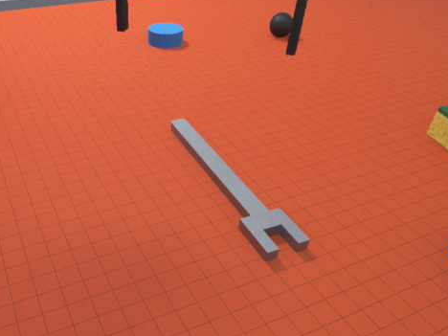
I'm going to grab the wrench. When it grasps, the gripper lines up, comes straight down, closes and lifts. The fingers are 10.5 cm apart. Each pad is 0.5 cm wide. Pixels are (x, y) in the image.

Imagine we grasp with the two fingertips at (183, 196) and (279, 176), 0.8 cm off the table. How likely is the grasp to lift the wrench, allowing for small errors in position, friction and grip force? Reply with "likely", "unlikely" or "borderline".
likely
